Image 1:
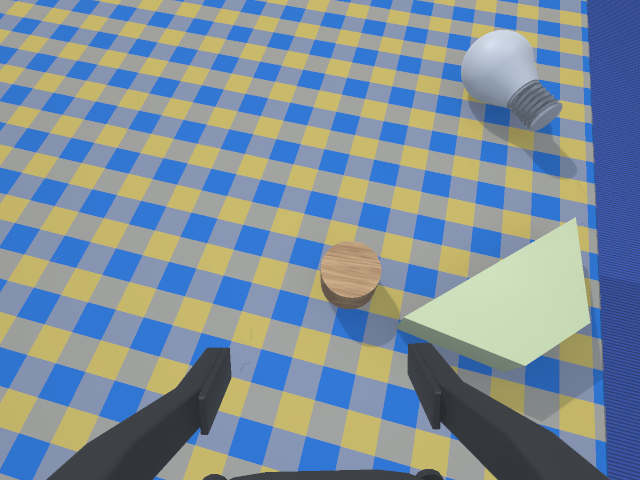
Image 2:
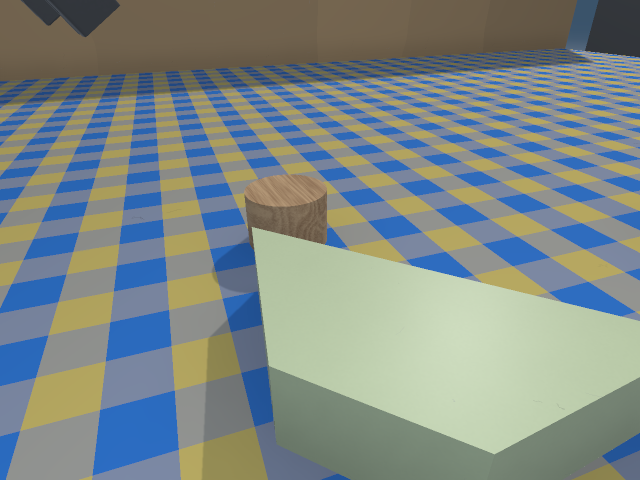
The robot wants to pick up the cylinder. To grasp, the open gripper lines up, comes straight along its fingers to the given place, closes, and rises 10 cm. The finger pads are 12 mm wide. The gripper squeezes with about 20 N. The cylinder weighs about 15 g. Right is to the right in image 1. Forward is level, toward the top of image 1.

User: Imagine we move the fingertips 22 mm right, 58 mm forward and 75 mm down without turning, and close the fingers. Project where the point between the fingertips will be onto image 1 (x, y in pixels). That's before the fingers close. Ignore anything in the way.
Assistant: (357, 279)

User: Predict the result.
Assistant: It's held firmly, and lifts cleanly.

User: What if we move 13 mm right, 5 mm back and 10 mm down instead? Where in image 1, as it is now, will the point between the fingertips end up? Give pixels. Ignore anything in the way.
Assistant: (353, 376)

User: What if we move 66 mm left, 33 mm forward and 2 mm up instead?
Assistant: (153, 275)
